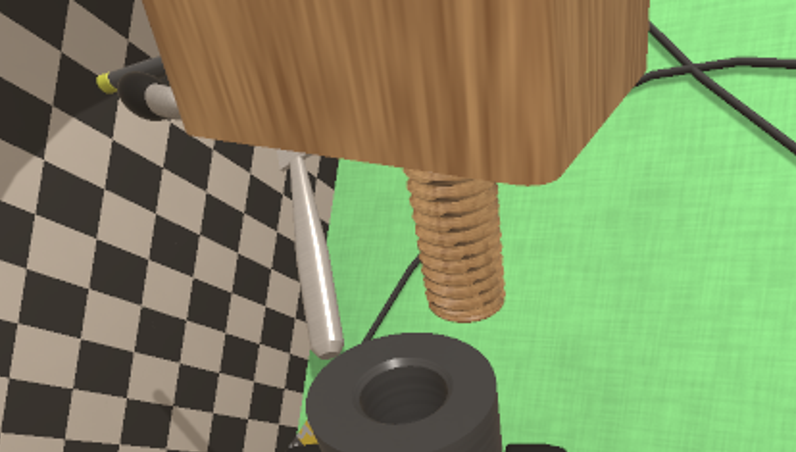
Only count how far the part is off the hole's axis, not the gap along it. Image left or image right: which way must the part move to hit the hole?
Image left

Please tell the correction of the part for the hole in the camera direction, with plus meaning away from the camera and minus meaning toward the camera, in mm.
-3 mm

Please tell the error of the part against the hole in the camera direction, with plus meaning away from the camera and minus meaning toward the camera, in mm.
+3 mm

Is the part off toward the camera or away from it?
away
